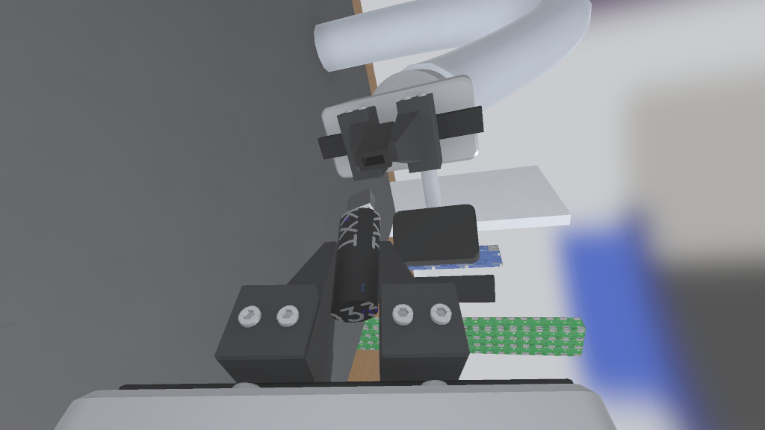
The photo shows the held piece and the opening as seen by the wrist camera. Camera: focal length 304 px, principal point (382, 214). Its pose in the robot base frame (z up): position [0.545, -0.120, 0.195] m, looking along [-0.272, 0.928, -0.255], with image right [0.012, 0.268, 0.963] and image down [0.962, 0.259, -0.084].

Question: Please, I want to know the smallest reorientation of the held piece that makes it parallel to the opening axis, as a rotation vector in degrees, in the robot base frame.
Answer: [5, 8, 1]

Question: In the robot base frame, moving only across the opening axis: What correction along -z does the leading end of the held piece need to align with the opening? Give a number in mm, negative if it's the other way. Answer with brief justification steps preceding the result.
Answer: Move right ≈ 0.5 mm, along [0.27, 0.41, 0.87]
Move farther from the camera ≈ -3.5 mm, along [0.43, 0.76, -0.49]
z: 0.5 × 0.87 + -3.5 × -0.49 = 2.2 mm
Answer: -2.2

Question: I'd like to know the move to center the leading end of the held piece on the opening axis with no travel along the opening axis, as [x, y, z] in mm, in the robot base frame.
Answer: [-1.4, -2.4, 2.1]

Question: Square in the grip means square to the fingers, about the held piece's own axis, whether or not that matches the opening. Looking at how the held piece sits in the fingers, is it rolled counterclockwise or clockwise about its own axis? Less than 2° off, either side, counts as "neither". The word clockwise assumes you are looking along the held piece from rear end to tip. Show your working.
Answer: Across its tip, its midline runs from (353, 197) to (369, 191)
Square in the fingers, that would run from (352, 194) to (370, 194)
So it's rolled about 26° counterclockwise
Answer: counterclockwise

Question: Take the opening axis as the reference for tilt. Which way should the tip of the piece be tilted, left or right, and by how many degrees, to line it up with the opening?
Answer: Right, 8 degrees

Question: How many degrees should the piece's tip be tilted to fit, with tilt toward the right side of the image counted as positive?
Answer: 8°

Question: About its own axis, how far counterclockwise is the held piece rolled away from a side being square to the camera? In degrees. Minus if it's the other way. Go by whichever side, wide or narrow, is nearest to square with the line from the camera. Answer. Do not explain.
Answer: 31

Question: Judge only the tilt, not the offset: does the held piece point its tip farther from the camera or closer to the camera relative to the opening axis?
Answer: farther

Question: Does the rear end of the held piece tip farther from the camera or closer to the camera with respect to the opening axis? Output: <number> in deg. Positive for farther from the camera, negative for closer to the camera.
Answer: -5

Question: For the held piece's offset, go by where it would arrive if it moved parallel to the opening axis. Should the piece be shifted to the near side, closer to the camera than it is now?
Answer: Yes

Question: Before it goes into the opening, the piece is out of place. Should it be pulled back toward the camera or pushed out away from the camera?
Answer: Pulled back

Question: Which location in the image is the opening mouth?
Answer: (373, 160)

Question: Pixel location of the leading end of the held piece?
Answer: (361, 194)

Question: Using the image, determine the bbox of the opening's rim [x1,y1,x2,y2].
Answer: [360, 154, 385, 166]

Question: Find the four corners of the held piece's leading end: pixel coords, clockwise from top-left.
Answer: (351, 194), (367, 188), (371, 193), (355, 200)

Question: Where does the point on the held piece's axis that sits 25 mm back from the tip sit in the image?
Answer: (358, 239)

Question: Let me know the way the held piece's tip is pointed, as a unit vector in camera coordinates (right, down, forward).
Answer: [-0.01, -0.67, 0.74]

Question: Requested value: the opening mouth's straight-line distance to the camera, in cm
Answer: 13.7 cm

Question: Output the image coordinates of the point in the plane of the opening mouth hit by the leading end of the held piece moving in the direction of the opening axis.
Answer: (370, 166)
